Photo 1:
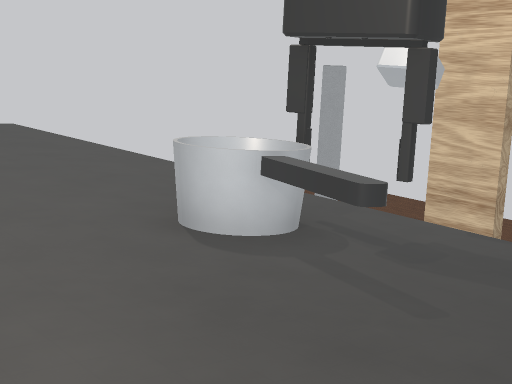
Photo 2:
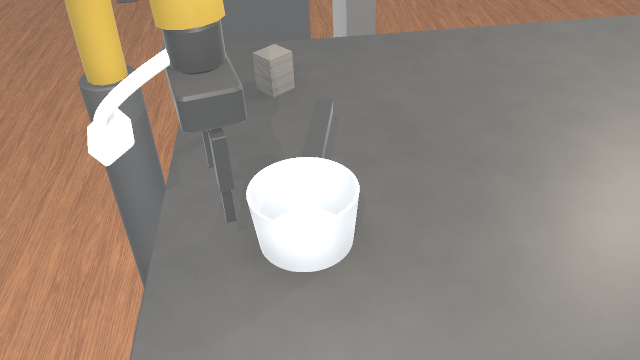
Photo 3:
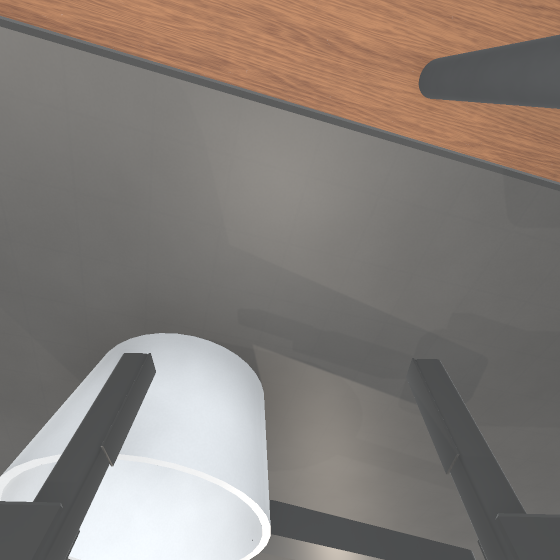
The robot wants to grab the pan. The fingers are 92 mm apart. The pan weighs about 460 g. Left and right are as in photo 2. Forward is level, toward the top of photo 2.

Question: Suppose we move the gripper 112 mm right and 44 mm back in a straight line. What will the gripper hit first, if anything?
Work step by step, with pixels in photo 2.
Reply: Path of the gripper's tip: [221, 190] to [326, 213]
Height above the table: 44 mm to 44 mm
After 18 mm, a finger hits the pan at [249, 204].
Answer: The pan
